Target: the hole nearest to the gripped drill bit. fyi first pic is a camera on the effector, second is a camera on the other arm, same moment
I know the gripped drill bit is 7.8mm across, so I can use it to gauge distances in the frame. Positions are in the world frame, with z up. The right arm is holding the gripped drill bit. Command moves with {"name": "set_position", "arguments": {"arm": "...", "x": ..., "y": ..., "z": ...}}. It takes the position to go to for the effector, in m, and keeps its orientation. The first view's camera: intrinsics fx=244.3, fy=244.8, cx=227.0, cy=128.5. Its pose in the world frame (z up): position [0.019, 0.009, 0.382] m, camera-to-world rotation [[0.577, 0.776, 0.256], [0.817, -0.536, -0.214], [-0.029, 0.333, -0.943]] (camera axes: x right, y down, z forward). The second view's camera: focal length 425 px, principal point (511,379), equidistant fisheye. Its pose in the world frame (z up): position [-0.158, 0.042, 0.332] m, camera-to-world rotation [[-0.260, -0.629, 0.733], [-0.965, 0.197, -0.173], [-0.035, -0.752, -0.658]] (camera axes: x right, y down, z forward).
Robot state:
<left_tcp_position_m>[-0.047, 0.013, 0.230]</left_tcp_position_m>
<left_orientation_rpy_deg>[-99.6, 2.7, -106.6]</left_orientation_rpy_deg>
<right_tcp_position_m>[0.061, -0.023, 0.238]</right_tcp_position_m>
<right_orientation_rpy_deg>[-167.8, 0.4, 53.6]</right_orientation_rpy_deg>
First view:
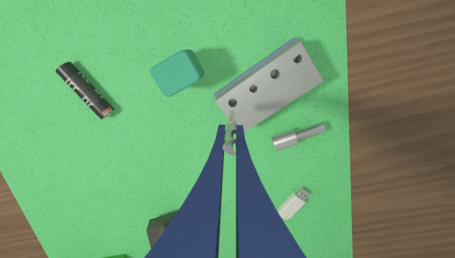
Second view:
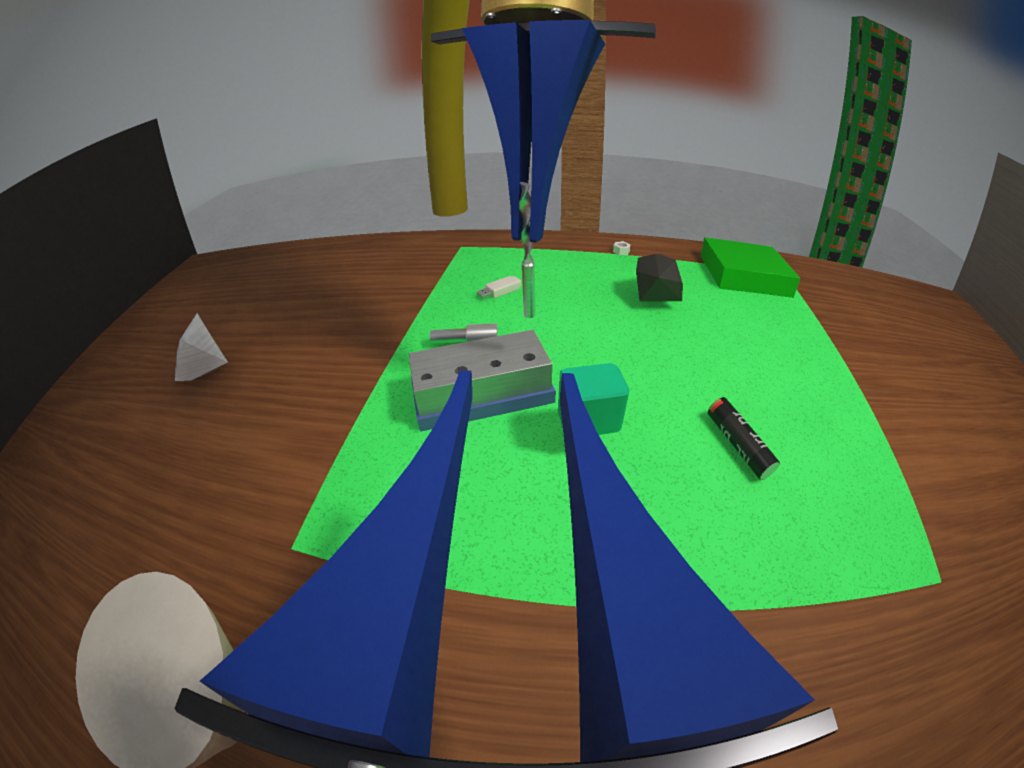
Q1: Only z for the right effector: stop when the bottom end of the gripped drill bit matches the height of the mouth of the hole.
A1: {"name": "set_position", "arguments": {"arm": "right", "x": 0.061, "y": -0.023, "z": 0.206}}
